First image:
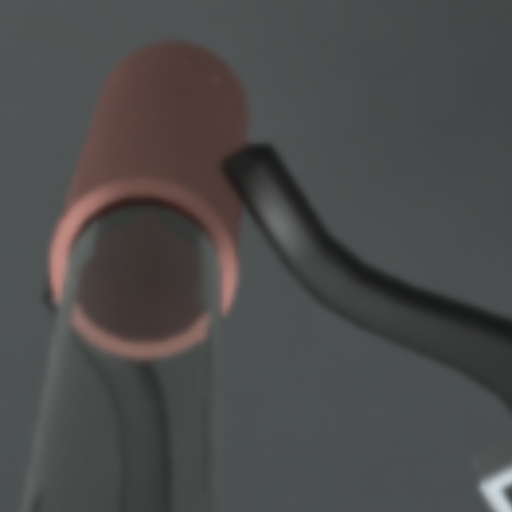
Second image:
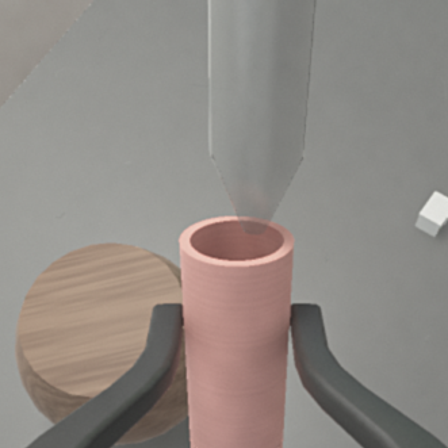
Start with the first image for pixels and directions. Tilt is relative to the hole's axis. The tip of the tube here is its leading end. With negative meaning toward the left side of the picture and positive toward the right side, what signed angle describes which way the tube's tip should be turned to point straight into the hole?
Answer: +2°
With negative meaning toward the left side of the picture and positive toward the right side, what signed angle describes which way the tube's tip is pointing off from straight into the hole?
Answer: -2°
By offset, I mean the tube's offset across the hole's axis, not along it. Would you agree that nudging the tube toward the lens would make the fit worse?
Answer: Yes
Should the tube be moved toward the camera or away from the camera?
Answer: away from the camera
